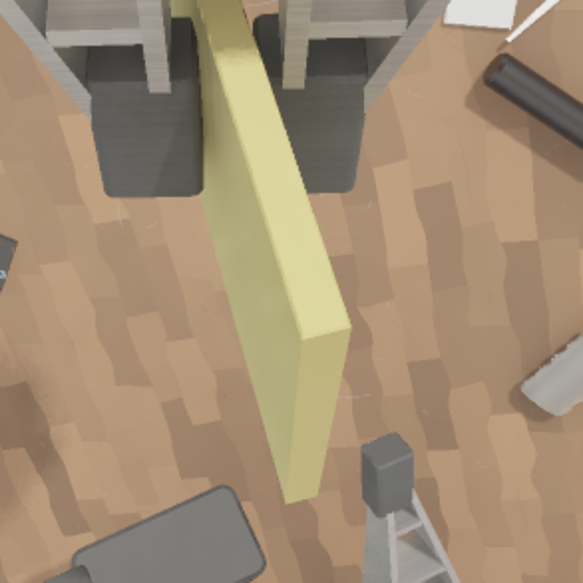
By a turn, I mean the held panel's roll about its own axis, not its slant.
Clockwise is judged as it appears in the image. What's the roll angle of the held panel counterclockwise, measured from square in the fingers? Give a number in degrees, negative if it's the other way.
13
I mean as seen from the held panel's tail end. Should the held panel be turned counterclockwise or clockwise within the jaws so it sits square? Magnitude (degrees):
clockwise, 13 deg
